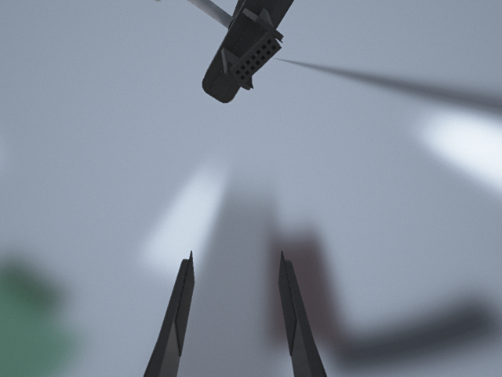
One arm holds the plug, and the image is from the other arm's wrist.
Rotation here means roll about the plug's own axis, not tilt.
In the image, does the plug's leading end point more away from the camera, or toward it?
Toward

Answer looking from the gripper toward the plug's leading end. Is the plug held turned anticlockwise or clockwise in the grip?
Anticlockwise

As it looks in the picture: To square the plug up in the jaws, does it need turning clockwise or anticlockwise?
Anticlockwise
